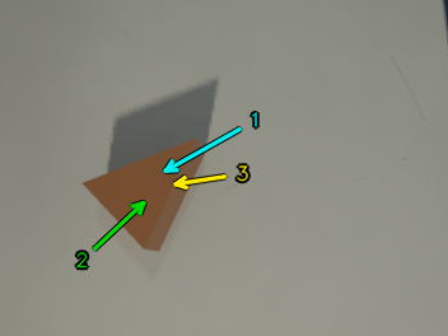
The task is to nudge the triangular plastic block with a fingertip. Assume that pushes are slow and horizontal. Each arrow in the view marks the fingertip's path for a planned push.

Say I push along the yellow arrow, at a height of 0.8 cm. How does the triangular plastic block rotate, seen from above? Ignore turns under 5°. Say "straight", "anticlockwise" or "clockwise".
anticlockwise
